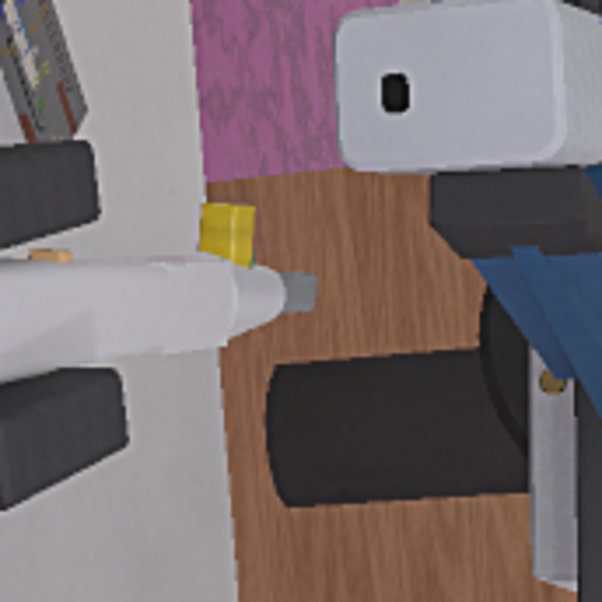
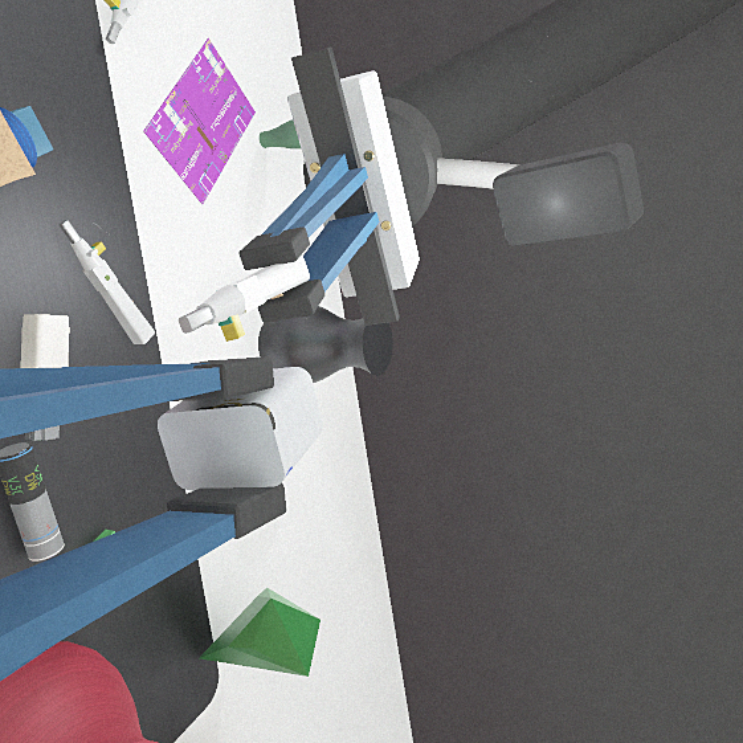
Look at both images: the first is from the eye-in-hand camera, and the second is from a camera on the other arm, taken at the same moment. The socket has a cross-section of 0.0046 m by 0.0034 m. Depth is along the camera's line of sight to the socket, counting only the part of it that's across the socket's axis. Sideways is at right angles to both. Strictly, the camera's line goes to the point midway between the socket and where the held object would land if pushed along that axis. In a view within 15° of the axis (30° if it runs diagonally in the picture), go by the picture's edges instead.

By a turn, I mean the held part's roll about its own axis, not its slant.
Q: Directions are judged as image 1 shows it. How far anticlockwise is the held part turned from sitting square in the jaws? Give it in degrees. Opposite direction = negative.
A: -7

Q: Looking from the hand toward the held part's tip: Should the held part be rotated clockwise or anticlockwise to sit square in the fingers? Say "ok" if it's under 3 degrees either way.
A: Anticlockwise
